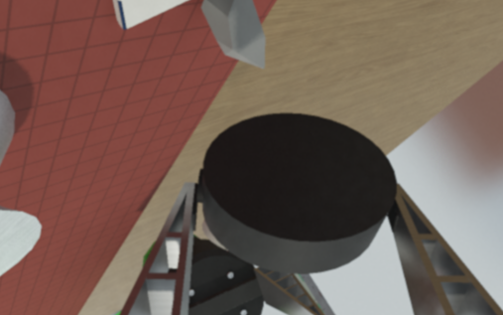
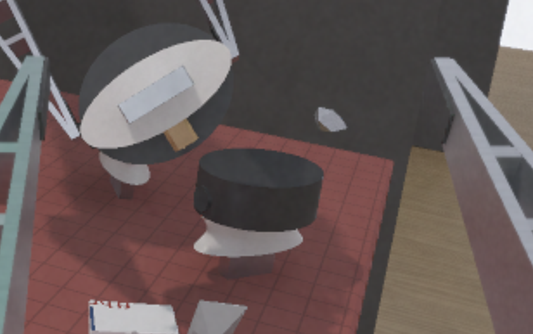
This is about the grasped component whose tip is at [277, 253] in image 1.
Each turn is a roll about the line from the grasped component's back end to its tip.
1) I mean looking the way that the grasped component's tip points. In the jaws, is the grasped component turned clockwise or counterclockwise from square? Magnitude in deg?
Clockwise, 5°
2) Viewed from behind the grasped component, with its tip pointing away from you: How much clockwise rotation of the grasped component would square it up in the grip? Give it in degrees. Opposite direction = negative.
-5
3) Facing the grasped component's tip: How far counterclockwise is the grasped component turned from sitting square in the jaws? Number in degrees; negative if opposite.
5
